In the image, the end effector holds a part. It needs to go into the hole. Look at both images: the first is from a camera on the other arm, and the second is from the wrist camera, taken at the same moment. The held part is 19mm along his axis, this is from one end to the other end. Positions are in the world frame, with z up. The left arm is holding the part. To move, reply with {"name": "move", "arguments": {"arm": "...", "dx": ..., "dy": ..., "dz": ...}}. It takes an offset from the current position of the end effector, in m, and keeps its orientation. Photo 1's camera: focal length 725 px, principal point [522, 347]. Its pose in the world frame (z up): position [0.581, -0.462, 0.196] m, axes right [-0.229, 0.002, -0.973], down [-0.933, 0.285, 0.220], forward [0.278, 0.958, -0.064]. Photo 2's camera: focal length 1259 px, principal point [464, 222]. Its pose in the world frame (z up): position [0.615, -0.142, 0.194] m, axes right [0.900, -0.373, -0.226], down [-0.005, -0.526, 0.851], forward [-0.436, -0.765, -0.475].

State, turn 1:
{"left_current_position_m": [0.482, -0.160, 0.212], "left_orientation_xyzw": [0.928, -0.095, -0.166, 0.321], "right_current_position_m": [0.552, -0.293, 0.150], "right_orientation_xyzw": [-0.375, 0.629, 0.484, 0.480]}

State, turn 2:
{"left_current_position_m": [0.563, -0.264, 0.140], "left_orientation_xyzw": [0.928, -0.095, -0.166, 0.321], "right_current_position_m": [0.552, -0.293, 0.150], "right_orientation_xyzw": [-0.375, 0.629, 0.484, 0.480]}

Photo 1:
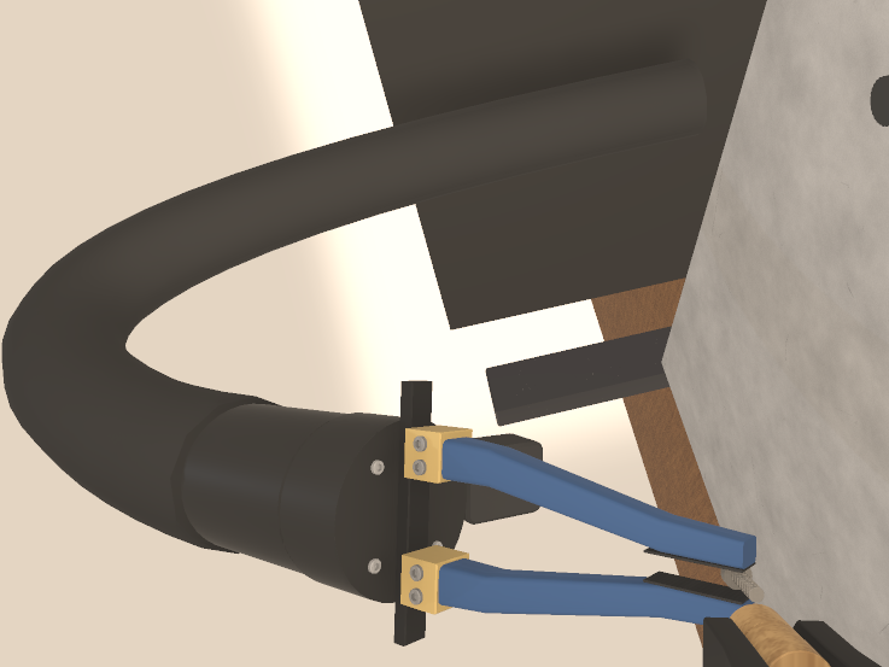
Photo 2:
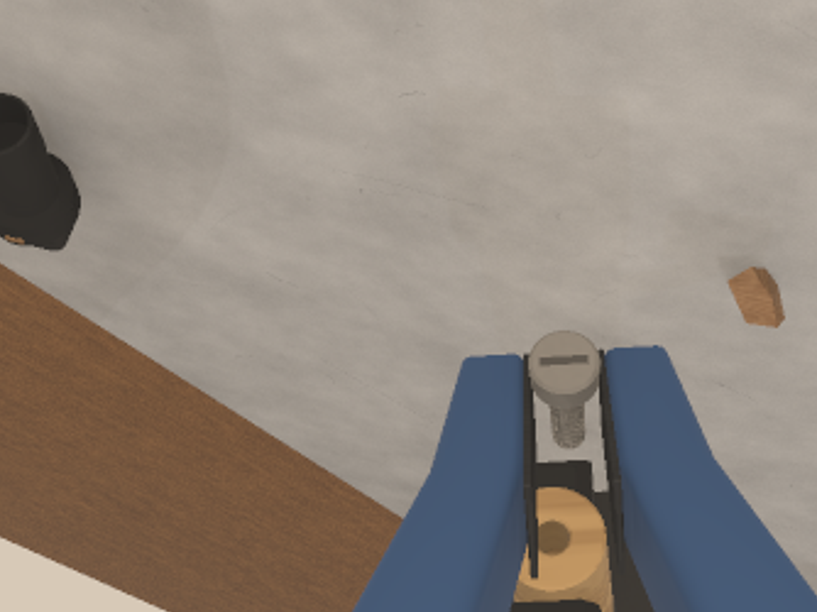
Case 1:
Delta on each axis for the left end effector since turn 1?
[0.081, -0.104, -0.072]

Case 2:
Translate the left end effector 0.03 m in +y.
{"name": "move", "arguments": {"arm": "left", "dx": 0.000, "dy": 0.030, "dz": 0.000}}

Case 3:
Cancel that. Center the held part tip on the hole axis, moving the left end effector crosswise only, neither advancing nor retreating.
{"name": "move", "arguments": {"arm": "left", "dx": -0.002, "dy": 0.001, "dz": 0.006}}
